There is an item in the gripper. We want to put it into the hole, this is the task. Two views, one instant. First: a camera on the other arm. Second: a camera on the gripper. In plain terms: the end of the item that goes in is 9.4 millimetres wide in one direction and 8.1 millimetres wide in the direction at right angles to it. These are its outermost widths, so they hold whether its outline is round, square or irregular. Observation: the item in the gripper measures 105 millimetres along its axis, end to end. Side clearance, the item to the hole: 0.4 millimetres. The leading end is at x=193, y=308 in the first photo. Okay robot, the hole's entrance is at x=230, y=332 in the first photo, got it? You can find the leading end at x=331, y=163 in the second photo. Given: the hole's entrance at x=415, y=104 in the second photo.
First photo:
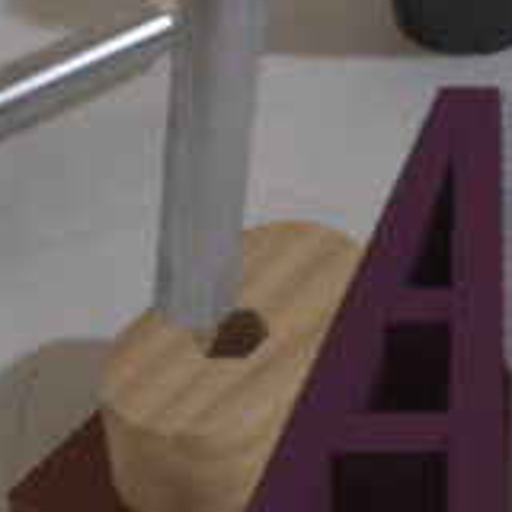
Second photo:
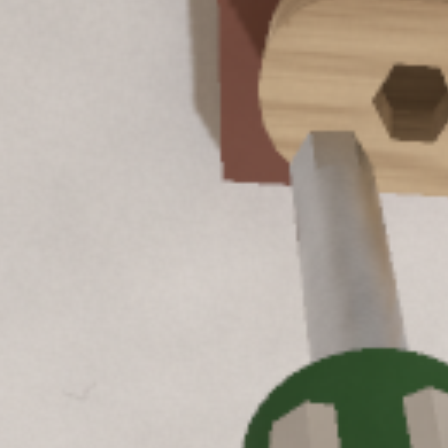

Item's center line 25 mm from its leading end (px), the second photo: x=347, y=277
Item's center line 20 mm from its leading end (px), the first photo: x=205, y=173
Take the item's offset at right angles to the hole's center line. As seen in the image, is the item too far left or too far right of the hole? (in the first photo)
Too far left
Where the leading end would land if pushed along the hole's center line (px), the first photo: x=202, y=388
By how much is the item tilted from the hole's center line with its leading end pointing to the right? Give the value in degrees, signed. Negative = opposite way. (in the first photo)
-9
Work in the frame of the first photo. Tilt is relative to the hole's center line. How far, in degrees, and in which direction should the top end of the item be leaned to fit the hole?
9° to the left
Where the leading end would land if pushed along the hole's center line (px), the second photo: x=334, y=125
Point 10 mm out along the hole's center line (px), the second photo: x=415, y=132
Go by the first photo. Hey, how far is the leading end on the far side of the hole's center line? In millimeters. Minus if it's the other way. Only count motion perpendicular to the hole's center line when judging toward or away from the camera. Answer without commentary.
-9
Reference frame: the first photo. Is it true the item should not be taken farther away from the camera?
No
